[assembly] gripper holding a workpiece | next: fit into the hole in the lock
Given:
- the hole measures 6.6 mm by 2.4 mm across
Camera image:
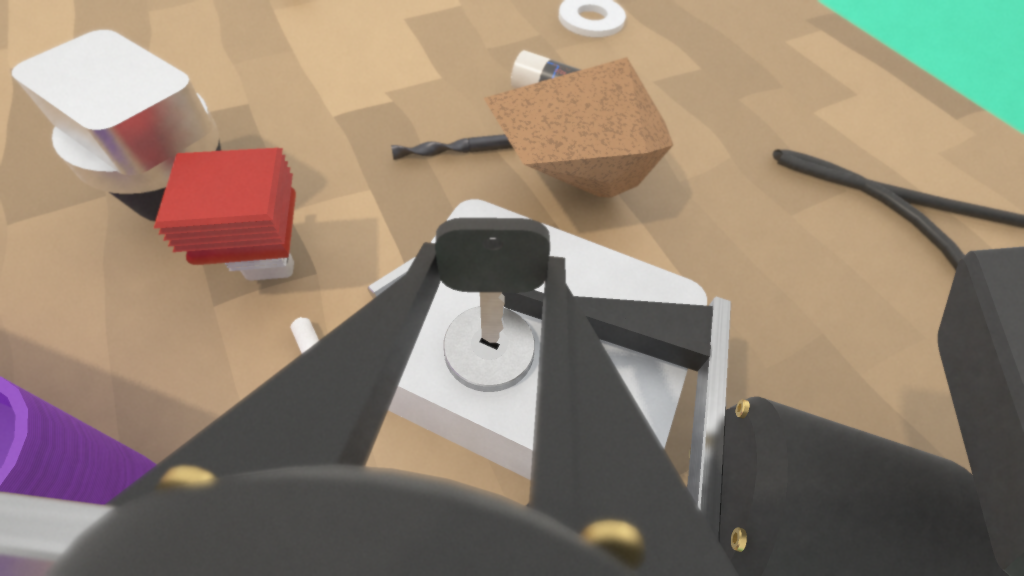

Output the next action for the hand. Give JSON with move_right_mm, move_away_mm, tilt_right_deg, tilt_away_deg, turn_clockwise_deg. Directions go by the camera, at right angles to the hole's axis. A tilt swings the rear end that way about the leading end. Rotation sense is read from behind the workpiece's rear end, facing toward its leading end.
{"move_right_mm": -1.1, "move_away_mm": 13.5, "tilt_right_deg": 1, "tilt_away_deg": 3, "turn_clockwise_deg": 25}
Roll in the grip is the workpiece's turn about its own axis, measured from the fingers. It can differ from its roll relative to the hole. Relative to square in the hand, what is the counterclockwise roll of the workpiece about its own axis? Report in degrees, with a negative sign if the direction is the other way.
7
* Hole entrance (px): [489, 343]
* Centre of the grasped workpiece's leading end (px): [493, 339]
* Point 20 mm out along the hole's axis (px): [490, 311]
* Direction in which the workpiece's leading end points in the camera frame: [-0.03, 0.52, 0.85]
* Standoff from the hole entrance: 27.6 mm
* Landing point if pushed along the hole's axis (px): [491, 381]
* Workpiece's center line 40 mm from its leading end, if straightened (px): [497, 246]
